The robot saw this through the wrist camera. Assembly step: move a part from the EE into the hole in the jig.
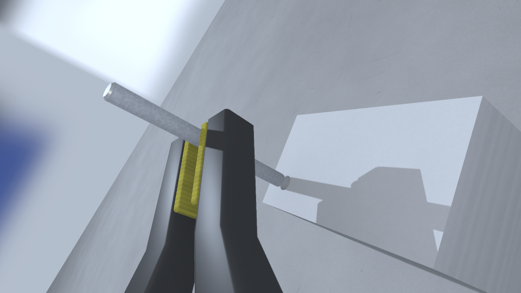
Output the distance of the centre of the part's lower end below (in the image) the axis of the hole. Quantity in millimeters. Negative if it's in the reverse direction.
0
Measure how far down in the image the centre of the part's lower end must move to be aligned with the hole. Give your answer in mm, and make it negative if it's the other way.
0
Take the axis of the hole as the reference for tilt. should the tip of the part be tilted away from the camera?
no
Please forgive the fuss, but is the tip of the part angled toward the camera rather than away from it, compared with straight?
No
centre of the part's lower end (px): [280, 180]
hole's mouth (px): [285, 182]
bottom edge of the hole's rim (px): [281, 189]
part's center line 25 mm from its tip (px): [218, 148]
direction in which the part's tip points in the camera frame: [0.68, 0.41, 0.61]
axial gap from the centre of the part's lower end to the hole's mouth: 2 mm
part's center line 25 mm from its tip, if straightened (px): [209, 146]
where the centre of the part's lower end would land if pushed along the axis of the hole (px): [284, 182]
